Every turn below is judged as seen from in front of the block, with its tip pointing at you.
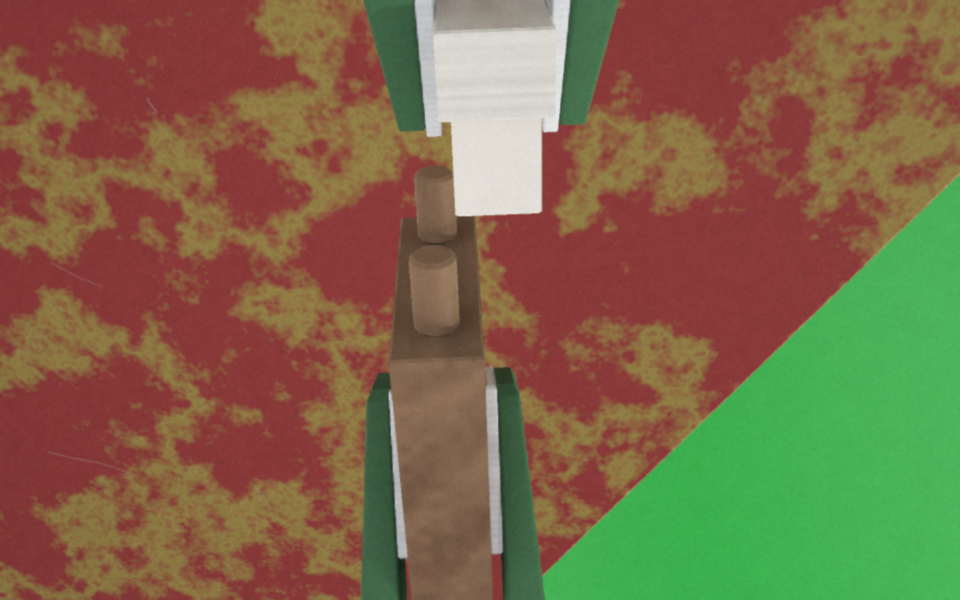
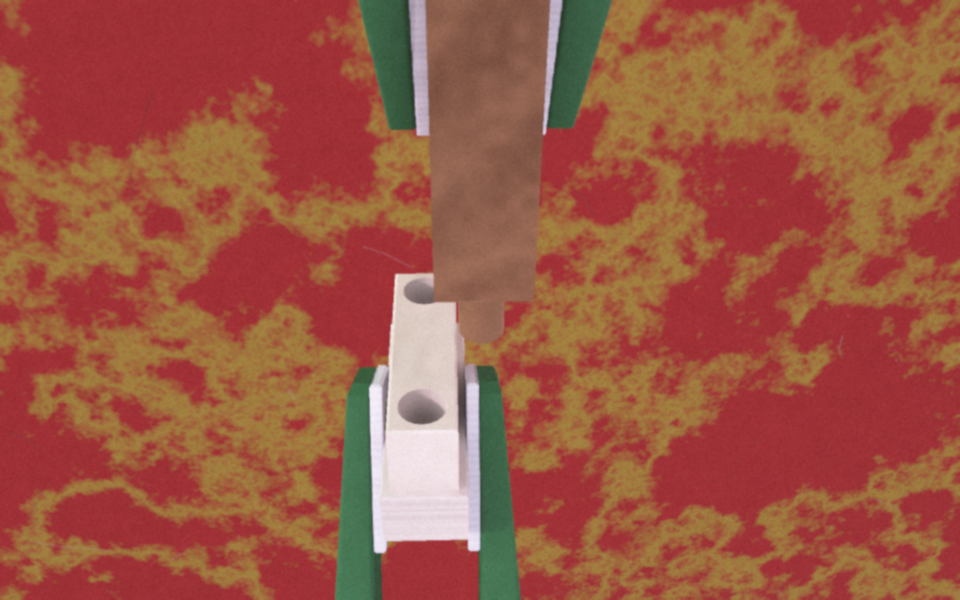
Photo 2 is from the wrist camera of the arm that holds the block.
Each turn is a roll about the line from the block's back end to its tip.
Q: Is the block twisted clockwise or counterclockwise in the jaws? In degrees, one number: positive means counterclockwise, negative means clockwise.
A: 0
